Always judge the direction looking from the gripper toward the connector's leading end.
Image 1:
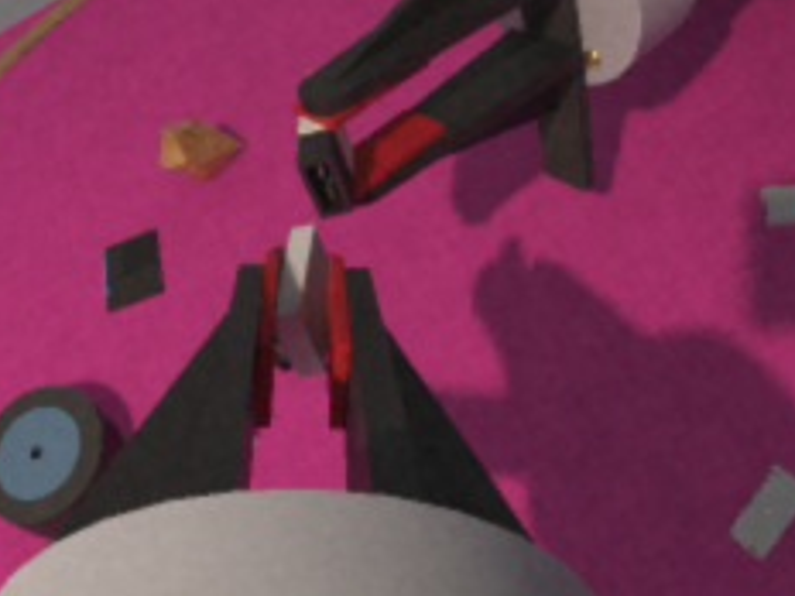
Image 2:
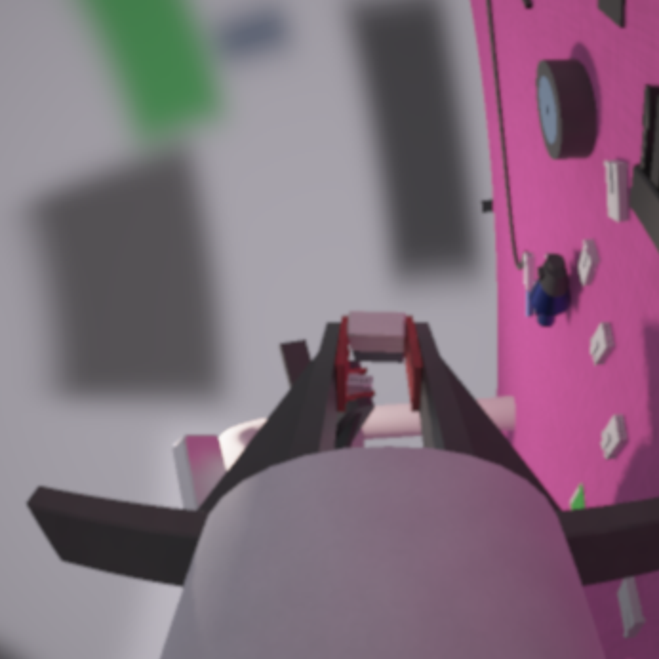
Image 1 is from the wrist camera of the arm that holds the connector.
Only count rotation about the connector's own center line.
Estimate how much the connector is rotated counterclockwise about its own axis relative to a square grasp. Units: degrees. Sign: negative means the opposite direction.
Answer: 21
